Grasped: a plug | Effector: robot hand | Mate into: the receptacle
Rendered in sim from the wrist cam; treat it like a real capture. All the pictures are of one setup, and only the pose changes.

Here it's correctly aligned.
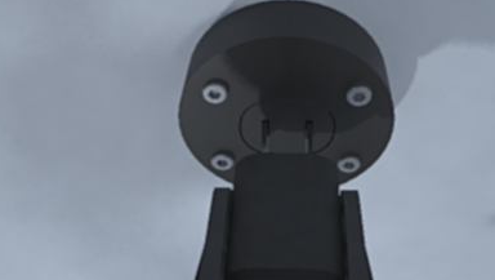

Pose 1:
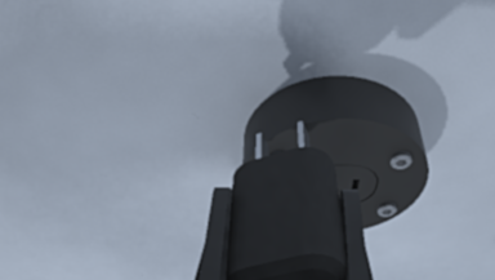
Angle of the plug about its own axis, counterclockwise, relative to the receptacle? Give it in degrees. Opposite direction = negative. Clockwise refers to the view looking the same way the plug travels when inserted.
+20.2
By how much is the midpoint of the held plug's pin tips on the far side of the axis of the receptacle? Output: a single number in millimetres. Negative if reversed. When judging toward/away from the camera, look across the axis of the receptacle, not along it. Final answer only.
-28
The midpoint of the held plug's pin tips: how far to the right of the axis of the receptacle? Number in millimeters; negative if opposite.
-16
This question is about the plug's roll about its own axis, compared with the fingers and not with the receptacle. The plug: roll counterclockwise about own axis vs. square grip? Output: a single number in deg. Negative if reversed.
+20.4

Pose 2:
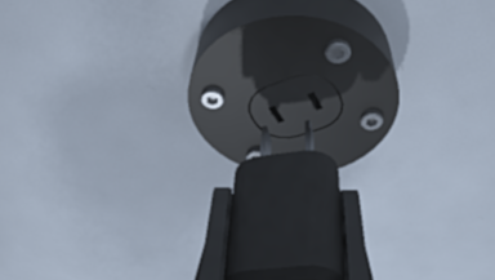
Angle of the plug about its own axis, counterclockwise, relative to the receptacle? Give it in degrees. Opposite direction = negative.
-14.1
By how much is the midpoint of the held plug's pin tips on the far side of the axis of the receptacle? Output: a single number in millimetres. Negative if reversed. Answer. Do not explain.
+3
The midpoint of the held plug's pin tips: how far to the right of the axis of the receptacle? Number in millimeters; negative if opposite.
-2
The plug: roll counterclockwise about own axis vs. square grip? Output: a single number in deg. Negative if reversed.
+12.1

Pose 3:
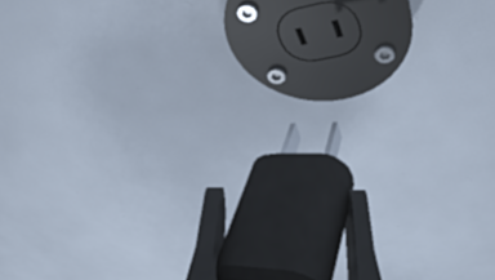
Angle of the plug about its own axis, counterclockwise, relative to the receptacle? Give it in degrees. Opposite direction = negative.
-3.4
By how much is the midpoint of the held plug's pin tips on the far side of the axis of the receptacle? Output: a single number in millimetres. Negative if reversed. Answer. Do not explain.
+7
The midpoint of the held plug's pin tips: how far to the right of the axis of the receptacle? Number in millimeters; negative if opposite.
+2
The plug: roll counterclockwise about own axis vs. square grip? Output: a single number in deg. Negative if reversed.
+17.0

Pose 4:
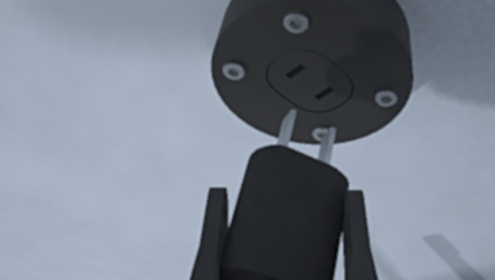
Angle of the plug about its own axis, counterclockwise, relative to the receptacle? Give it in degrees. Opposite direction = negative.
+19.0
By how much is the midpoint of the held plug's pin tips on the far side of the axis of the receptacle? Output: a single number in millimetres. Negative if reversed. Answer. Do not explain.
-1
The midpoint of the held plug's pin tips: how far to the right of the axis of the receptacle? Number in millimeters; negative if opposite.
+1
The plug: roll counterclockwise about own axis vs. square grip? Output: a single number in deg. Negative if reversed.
-23.3

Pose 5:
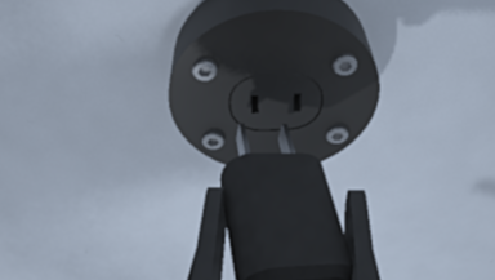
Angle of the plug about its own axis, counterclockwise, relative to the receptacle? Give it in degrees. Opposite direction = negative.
-10.8
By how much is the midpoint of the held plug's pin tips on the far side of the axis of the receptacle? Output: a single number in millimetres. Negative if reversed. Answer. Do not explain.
+3
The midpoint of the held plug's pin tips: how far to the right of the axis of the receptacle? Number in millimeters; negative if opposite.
-5
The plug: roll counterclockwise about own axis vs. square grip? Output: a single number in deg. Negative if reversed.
-10.8

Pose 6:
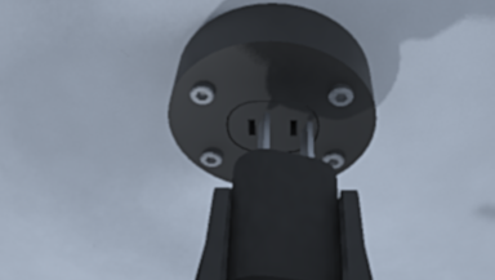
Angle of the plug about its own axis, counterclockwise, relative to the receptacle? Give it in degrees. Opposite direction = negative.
-17.6
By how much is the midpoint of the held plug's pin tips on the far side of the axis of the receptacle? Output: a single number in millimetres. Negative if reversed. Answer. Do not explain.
-7
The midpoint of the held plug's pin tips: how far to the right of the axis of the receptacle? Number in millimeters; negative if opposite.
+4
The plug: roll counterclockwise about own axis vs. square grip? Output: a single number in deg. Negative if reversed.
-17.7

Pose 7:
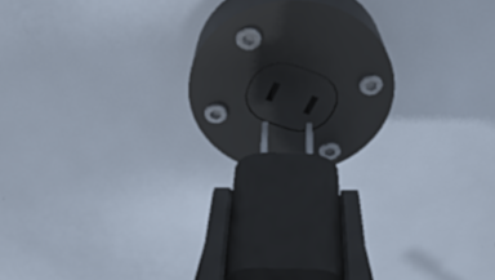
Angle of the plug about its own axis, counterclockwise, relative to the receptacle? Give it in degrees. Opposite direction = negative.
+23.1
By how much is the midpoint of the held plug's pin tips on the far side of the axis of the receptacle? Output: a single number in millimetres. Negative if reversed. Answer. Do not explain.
+3
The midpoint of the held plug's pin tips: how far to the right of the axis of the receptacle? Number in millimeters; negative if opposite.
-2
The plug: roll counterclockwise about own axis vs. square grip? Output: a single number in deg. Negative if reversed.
0.0
